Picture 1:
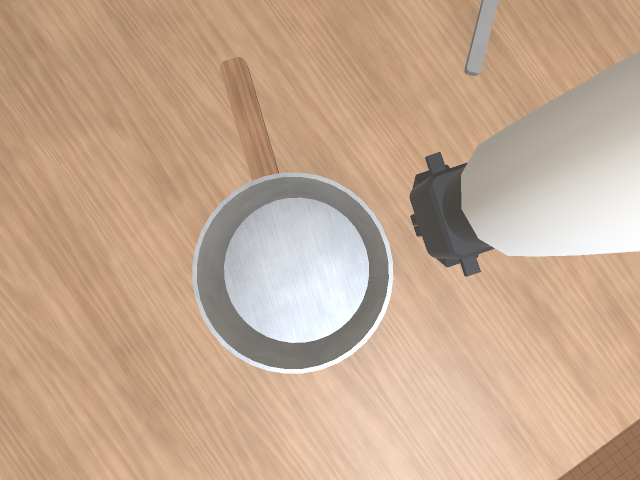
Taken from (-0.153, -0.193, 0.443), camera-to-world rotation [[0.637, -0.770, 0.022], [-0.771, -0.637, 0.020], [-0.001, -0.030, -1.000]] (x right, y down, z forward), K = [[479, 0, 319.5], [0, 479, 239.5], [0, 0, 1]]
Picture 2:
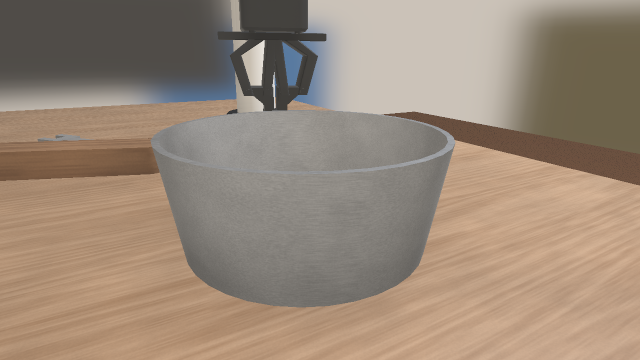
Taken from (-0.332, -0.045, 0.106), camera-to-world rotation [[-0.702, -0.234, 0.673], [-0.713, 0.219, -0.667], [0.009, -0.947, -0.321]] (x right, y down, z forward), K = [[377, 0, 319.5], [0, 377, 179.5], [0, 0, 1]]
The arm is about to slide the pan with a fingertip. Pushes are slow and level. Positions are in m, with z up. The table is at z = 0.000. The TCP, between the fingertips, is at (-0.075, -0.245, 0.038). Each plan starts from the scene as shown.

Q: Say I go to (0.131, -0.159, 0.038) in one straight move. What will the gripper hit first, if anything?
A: Nothing

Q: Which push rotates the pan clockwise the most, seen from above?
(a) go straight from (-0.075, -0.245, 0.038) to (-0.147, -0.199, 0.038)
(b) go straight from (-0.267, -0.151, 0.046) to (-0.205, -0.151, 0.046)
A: (b)

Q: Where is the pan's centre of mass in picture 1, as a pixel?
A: (293, 264)

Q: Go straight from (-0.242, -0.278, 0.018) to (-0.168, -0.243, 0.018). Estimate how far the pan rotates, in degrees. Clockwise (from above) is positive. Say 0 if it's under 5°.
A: -29

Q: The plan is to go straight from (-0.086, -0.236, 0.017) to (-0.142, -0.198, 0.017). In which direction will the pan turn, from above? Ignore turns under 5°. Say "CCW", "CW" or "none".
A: none

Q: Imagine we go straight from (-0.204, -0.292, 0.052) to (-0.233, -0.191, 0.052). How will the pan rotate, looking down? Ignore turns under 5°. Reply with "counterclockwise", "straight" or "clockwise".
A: clockwise

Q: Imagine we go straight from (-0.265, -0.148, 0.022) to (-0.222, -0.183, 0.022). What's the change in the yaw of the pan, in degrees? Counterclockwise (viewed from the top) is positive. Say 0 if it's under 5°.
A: 7

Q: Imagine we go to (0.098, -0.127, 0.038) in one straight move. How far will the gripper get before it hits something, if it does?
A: All the way

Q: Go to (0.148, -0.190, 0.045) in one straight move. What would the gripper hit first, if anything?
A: Nothing
